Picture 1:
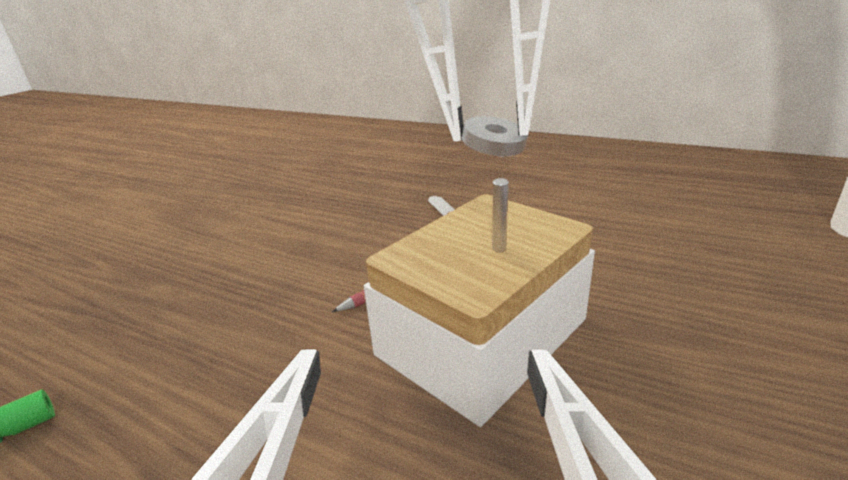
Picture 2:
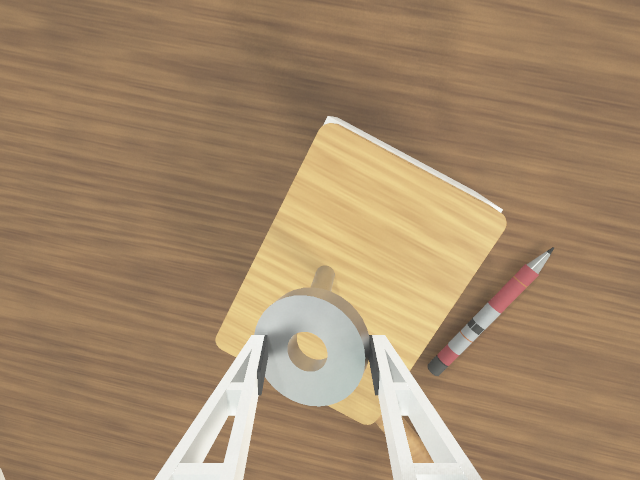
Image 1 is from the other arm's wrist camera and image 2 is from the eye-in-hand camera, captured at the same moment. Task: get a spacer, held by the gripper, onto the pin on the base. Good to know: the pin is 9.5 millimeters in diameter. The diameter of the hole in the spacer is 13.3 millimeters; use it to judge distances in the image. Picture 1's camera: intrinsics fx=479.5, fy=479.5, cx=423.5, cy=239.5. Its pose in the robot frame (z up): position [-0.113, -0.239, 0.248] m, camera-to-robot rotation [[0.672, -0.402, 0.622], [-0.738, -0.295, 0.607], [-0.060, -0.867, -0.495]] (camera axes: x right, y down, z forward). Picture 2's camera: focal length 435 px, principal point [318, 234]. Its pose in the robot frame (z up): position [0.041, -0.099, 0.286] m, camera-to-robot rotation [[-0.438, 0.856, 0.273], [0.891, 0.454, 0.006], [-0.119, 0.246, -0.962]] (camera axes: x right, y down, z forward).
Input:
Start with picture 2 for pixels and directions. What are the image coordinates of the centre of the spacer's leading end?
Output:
[315, 340]
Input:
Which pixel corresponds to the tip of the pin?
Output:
[312, 315]
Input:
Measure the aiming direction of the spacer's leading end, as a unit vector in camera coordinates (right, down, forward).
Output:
[0.31, -0.18, 0.93]
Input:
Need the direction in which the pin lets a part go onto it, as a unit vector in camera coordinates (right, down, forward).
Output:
[0.12, -0.25, 0.96]
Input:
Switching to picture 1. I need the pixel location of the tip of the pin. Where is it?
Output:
[500, 180]
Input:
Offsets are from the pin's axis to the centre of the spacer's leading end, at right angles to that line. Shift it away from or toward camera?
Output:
Away
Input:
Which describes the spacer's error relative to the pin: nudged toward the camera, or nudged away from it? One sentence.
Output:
It's nudged toward the camera.
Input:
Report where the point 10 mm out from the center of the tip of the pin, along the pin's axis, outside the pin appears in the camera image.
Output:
[501, 165]
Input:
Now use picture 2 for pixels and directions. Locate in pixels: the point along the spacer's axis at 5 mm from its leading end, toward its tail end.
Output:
[310, 347]
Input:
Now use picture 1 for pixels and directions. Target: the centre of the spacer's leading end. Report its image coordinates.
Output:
[493, 142]
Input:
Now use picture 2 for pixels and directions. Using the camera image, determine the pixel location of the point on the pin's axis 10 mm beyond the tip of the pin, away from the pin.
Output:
[308, 327]
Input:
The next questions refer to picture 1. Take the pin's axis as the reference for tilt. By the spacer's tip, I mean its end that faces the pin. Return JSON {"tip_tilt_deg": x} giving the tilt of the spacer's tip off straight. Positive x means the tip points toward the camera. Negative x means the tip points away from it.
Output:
{"tip_tilt_deg": -4.7}
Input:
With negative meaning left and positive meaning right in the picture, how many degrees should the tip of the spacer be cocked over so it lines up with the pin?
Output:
10.6°
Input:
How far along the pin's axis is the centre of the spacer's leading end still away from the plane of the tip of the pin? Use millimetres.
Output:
25.2 mm
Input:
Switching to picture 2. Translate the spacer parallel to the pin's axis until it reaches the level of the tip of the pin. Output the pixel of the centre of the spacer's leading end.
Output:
[323, 309]
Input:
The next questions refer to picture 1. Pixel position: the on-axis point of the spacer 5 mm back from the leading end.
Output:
[494, 134]
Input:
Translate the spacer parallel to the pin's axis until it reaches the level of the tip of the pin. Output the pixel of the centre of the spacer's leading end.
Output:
[492, 182]
